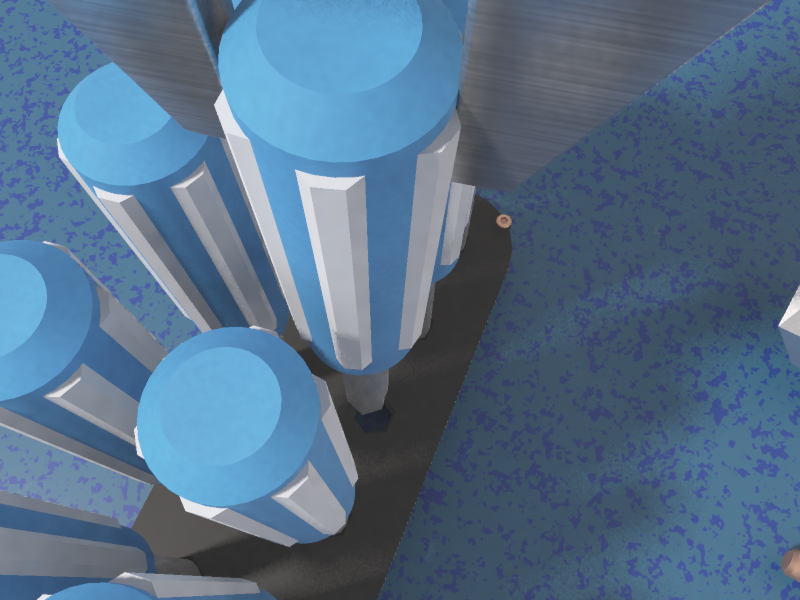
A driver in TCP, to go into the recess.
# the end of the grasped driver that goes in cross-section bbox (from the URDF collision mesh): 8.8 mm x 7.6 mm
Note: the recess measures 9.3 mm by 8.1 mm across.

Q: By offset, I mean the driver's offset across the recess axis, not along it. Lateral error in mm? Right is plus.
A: -0.7 mm
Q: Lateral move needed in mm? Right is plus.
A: 0.7 mm
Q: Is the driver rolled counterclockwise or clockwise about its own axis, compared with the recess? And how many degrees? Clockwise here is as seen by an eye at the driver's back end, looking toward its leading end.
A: counterclockwise, 10.1 degrees
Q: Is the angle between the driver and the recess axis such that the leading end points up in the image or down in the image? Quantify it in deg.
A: up, 2.4 degrees
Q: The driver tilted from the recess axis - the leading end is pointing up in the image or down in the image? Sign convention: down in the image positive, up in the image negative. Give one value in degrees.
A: -2.4
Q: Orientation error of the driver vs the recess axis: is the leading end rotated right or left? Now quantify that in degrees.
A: left, 1.5 degrees
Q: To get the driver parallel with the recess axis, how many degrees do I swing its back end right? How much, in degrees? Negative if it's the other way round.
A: -1.5
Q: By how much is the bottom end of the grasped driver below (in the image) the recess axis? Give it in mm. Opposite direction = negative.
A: -0.6
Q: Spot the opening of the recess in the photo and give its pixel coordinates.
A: [372, 414]
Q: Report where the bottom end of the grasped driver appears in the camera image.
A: [367, 395]
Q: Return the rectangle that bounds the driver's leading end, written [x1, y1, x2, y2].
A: [350, 379, 383, 412]
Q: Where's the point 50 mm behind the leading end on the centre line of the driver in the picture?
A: [362, 326]
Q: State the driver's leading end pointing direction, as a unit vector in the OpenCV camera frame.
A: [-0.02, 0.32, 0.95]
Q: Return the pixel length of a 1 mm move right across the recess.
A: 4.3
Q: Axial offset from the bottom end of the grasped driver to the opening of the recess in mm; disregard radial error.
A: Unclear when looking along the axis: probably 4 to 22 mm. A look from the side would help.
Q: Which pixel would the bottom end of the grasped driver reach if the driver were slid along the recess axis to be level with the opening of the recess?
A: [369, 411]
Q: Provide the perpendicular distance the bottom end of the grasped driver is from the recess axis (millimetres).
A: 0.9 mm
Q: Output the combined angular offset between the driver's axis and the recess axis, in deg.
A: 2.8 degrees
